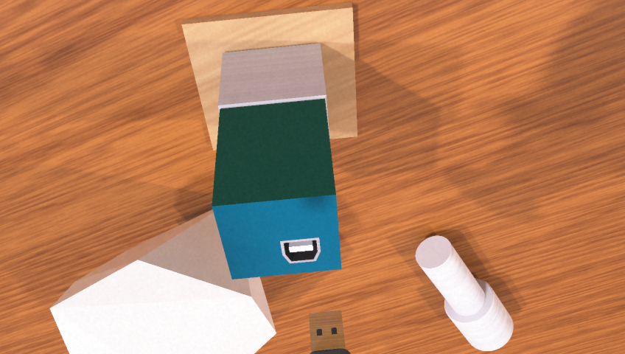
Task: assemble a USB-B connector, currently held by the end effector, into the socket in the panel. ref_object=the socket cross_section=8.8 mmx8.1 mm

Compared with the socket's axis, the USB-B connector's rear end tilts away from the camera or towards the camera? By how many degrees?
0°
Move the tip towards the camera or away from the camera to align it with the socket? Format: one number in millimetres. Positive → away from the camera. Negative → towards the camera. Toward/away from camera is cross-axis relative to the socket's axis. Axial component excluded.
-1.9
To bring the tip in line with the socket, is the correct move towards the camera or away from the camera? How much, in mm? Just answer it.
Towards, 1.9 mm
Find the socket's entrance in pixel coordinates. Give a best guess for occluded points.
[301, 250]
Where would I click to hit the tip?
[325, 319]
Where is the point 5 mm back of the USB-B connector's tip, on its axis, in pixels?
[327, 337]
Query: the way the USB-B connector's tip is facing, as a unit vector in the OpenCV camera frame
[-0.06, -0.69, 0.72]
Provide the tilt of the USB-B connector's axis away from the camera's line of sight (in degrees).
57°
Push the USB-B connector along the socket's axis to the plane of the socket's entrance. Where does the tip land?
[320, 253]
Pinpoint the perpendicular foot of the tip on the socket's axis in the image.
[304, 317]
